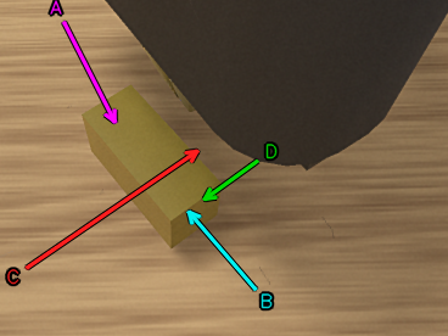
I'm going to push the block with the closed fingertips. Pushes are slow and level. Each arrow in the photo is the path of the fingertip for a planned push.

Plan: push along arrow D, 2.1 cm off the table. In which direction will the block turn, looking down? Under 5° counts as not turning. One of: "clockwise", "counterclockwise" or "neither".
clockwise

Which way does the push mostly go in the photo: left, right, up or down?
left
